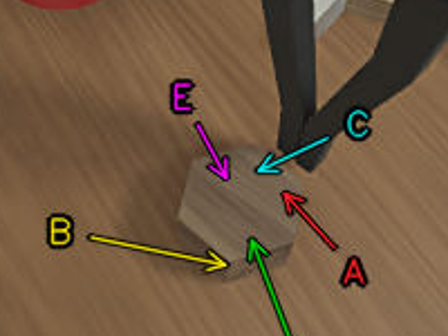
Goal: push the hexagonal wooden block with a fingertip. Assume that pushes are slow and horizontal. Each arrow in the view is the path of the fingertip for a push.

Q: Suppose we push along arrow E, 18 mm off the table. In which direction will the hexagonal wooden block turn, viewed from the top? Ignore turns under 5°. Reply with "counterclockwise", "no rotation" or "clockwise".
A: no rotation
